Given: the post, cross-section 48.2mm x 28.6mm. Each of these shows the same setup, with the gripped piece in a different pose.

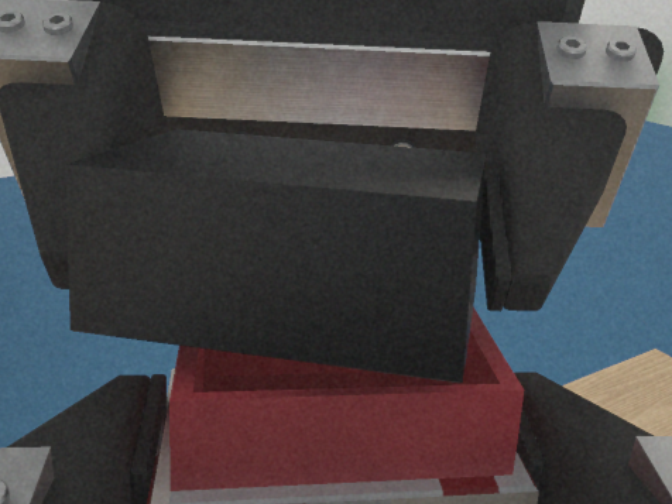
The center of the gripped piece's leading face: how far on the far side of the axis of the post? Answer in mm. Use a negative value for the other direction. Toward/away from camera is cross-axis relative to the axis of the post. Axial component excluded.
1

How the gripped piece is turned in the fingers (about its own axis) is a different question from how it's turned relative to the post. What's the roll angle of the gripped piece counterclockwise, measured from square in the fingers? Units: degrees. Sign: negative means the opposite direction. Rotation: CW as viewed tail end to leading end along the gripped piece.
-11

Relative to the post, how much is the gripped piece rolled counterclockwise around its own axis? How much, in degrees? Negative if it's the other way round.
-19

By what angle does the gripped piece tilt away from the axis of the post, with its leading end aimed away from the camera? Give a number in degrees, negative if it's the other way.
-5

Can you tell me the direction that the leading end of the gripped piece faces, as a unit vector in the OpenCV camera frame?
[-0.05, 0.98, 0.19]

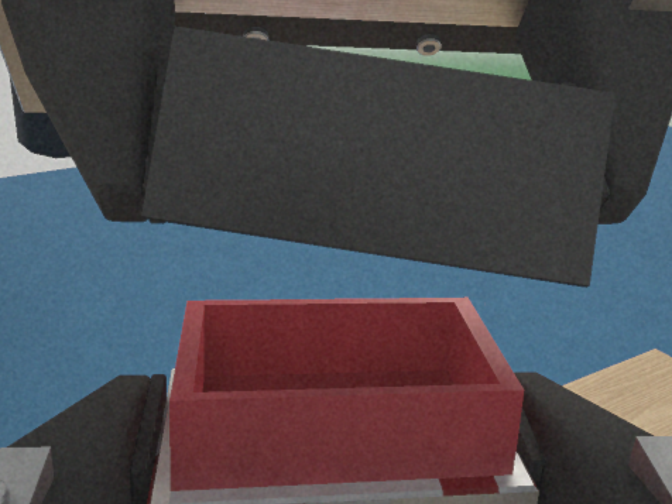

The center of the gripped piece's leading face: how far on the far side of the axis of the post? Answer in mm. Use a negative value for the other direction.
-5

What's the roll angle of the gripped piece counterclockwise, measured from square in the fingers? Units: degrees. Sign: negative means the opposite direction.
-9

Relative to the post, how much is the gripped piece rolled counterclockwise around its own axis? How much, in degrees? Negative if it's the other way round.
-10

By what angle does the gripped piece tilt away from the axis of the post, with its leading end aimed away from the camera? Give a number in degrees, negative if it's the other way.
-20

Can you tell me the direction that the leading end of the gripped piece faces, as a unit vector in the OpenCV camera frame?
[-0.15, 0.99, -0.07]

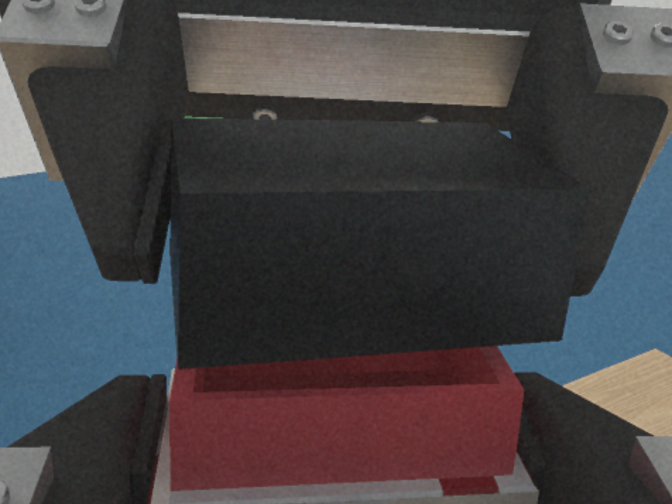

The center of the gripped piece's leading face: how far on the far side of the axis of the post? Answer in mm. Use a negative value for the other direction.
2

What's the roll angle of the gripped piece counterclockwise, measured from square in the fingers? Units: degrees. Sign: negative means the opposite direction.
13

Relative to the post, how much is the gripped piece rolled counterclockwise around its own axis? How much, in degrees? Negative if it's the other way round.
7

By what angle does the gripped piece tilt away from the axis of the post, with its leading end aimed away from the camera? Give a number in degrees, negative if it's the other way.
1

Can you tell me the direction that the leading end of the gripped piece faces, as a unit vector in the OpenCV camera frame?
[-0.09, 0.95, 0.29]

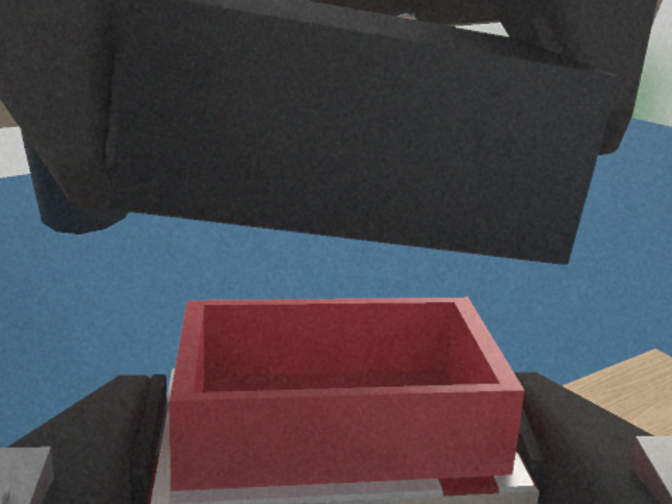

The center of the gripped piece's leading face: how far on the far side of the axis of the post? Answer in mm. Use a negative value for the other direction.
-7

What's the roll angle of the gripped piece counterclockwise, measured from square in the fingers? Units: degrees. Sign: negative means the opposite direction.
0

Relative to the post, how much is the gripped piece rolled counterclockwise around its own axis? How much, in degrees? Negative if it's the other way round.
0

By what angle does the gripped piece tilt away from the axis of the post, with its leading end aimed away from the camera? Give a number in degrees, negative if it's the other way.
-1

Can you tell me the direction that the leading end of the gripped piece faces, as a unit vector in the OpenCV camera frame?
[-0.18, 0.95, 0.25]

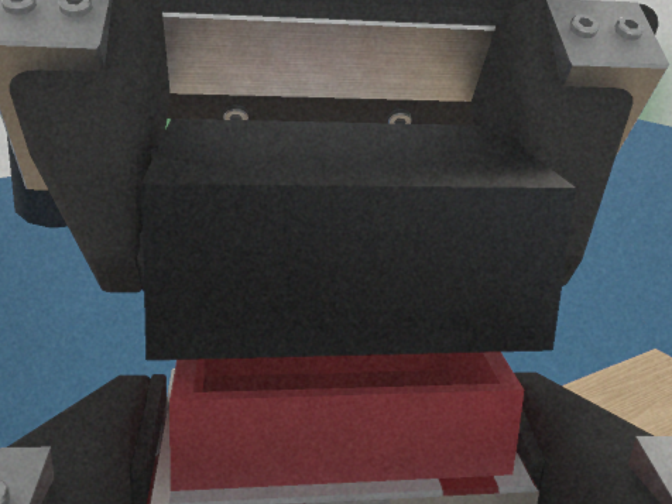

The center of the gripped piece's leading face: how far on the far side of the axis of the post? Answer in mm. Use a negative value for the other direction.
0

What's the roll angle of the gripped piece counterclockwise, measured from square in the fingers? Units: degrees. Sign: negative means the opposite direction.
0

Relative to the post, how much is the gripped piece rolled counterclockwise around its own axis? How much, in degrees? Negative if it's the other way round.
0

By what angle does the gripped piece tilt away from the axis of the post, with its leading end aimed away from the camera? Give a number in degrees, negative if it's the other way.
0

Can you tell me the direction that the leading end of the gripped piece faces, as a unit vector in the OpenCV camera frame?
[-0.05, 0.96, 0.27]

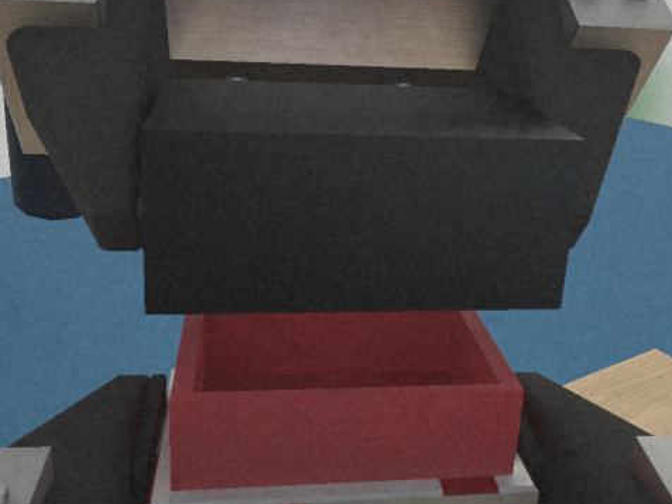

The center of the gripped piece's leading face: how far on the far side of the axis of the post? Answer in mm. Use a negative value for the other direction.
0

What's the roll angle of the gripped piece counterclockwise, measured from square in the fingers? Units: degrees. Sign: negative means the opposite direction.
0

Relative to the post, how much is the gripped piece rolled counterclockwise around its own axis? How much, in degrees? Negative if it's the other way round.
0

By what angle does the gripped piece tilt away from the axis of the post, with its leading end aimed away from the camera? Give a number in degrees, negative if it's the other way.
0

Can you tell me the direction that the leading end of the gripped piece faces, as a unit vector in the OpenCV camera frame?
[-0.06, 0.96, 0.27]

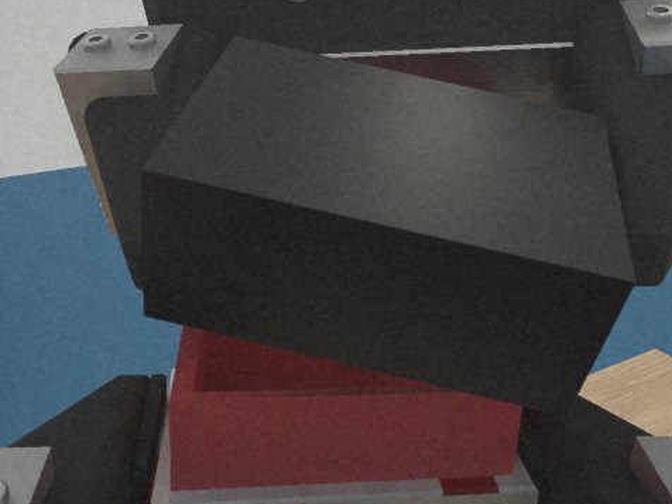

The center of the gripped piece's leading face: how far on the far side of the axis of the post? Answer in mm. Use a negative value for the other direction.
-5

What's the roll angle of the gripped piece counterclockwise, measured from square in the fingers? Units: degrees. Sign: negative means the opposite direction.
-5

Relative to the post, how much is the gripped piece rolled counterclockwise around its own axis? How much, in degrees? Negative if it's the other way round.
-15

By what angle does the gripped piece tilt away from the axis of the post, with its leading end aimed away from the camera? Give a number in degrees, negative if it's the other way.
20

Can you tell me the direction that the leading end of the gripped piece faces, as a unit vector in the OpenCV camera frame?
[-0.16, 0.80, 0.58]

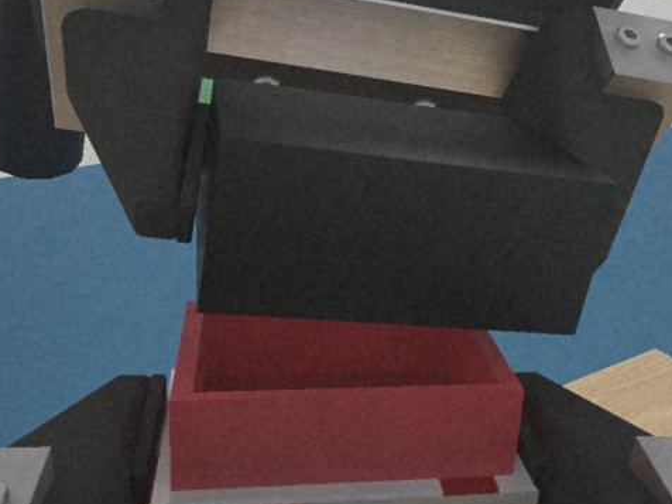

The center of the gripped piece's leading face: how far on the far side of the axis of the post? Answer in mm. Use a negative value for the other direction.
4

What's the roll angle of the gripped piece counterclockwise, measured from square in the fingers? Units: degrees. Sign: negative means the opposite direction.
4

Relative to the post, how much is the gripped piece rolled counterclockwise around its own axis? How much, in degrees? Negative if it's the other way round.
4

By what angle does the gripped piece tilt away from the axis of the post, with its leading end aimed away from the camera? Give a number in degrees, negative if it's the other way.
0

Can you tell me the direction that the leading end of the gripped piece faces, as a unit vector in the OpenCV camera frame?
[-0.18, 0.94, 0.27]
